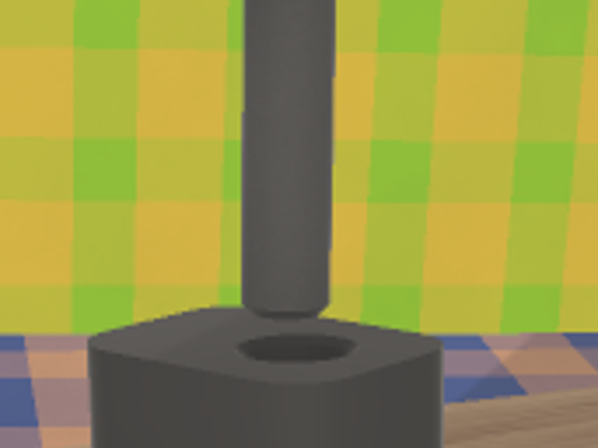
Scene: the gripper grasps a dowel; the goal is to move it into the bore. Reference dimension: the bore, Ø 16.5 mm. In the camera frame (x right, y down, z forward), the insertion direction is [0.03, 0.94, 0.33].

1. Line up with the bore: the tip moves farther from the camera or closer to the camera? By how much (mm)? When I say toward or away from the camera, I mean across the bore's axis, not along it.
Unclear from this view: probably between 4.0 mm closer and 7.0 mm farther. A closer look or another angle would help.
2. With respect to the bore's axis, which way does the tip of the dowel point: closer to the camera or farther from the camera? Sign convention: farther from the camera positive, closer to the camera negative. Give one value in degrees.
-1
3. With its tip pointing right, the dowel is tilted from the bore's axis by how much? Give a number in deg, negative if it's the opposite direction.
-2
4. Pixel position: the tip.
(285, 313)
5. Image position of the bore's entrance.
(296, 347)
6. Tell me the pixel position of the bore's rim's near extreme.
(296, 360)
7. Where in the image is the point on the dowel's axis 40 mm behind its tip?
(289, 45)
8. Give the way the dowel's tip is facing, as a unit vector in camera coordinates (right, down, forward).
[-0.01, 0.95, 0.31]
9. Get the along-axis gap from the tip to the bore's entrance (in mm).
5.2 mm
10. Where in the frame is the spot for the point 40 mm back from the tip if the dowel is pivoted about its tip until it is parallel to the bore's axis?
(280, 46)
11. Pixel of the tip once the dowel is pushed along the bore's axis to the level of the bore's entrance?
(285, 346)
